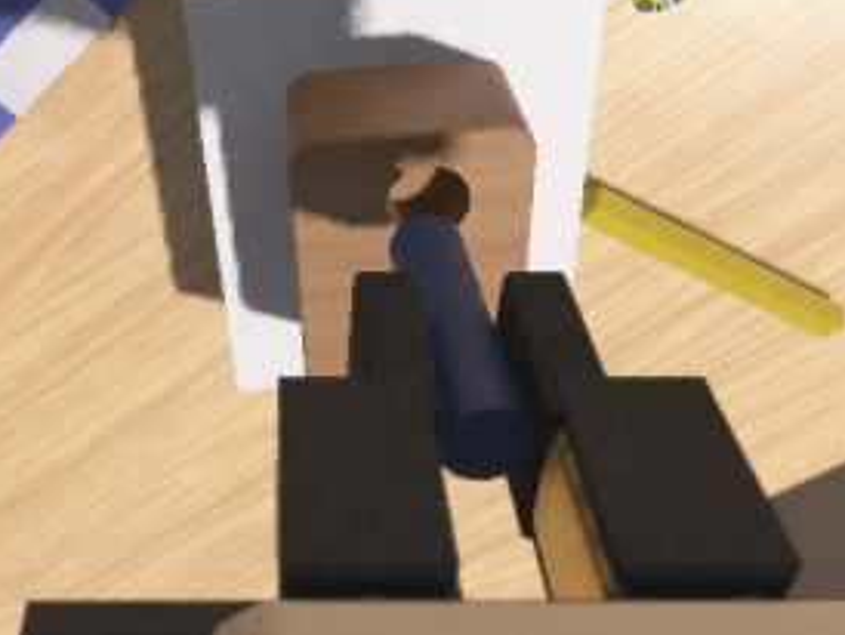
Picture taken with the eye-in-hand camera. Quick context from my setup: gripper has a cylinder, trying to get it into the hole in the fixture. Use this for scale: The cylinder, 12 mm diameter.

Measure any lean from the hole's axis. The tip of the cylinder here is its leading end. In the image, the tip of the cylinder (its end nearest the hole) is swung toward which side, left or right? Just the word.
left
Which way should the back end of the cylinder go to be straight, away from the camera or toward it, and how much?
Away from the camera, 4 degrees.
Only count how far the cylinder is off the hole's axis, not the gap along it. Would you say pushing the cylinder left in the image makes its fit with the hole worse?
Yes
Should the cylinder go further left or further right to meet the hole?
right
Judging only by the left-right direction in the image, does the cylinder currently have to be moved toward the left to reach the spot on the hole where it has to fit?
No
